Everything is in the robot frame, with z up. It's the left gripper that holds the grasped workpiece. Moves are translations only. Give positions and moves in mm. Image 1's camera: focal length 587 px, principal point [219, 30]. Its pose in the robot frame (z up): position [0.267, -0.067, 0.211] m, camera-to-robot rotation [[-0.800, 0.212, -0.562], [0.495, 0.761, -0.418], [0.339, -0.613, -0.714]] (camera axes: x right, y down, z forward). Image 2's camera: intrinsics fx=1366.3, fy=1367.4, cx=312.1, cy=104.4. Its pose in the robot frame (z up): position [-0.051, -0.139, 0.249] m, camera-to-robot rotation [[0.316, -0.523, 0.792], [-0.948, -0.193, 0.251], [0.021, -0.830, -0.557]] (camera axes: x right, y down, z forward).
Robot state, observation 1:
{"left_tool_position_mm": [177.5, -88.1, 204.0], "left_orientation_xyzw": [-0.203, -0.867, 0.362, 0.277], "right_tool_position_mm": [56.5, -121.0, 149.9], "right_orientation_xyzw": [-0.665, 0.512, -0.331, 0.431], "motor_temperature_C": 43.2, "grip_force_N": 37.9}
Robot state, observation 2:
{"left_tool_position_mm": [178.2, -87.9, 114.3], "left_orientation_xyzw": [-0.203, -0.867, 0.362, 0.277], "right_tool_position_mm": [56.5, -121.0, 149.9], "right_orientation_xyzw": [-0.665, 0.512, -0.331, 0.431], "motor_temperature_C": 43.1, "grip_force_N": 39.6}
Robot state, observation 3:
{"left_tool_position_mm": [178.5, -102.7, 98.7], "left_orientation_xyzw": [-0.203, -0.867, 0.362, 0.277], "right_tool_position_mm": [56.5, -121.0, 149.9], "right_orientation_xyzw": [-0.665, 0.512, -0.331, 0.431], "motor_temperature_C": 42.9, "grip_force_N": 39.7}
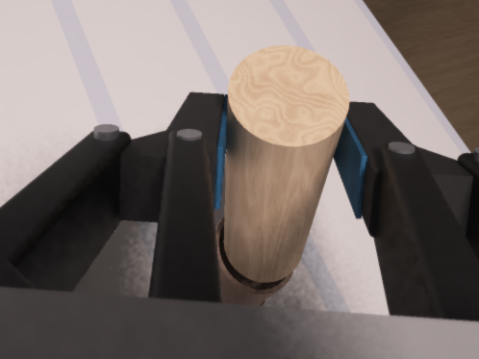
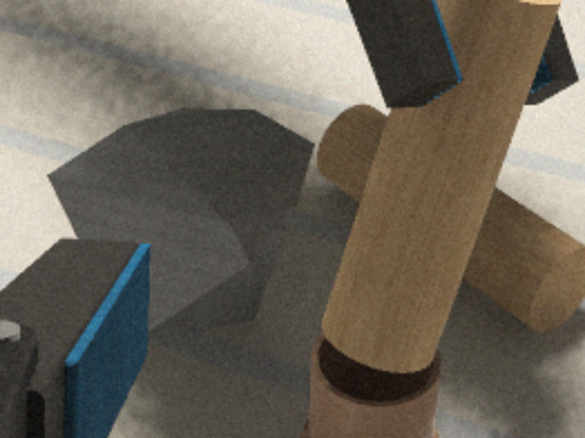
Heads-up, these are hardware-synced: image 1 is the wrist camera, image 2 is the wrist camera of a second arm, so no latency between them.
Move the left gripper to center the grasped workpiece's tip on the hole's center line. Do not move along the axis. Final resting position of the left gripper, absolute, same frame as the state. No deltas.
[178.7, -102.6, 98.7]
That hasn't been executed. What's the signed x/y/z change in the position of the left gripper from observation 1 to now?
[1.0, -14.6, -105.3]
